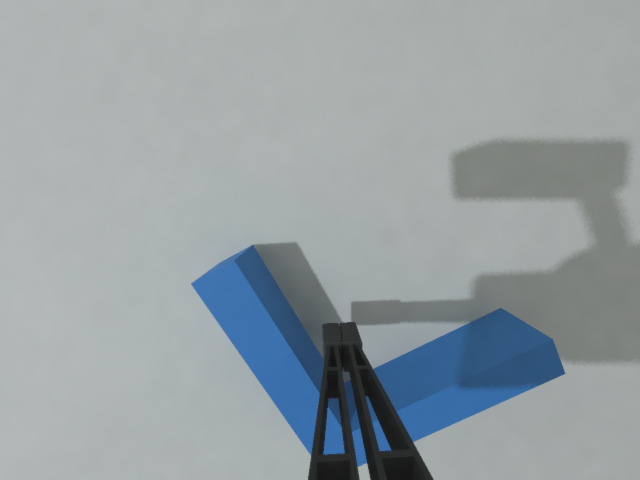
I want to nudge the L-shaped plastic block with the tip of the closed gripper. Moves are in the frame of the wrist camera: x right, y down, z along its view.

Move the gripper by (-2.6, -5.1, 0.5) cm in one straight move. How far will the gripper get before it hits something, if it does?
All the way

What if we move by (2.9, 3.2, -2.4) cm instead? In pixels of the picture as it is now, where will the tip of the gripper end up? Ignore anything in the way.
(417, 440)

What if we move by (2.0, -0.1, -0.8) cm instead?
(383, 340)

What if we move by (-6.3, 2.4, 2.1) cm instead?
(230, 361)

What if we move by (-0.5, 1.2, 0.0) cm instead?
(328, 359)

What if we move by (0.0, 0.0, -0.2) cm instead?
(339, 337)
